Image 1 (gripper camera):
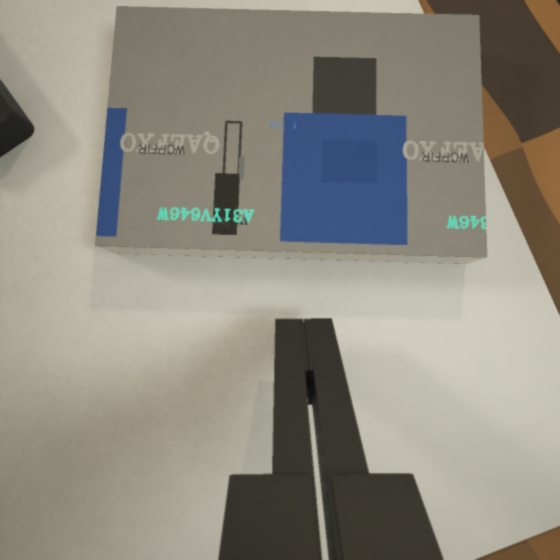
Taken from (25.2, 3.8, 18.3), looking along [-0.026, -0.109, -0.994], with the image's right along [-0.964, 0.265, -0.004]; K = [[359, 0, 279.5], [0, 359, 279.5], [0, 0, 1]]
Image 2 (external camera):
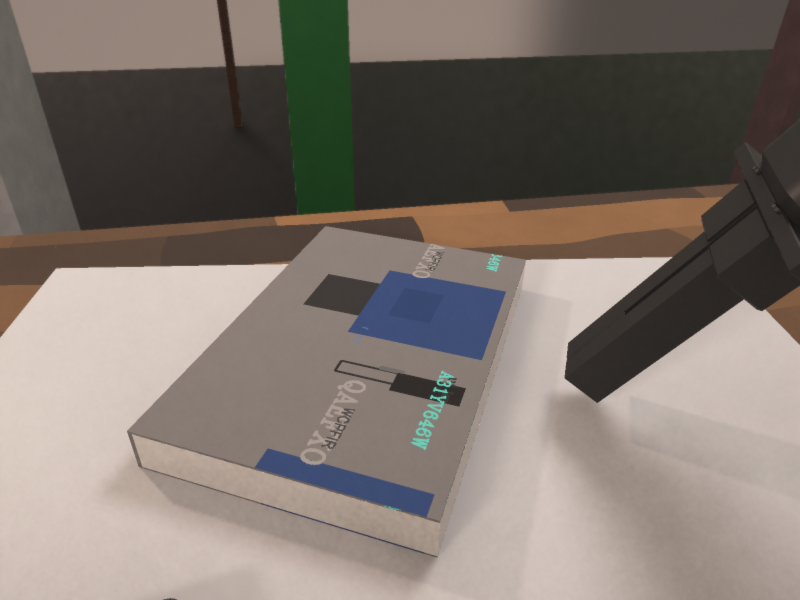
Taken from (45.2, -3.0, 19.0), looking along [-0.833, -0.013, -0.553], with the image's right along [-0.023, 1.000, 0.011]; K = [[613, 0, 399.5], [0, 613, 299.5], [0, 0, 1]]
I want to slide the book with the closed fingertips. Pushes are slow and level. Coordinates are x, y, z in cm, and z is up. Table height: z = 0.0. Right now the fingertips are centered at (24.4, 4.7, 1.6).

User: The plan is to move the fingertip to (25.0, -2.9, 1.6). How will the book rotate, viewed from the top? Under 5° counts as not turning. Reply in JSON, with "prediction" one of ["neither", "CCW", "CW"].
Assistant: {"prediction": "CW"}

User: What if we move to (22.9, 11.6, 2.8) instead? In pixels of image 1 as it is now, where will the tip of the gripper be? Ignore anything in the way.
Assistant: (386, 493)
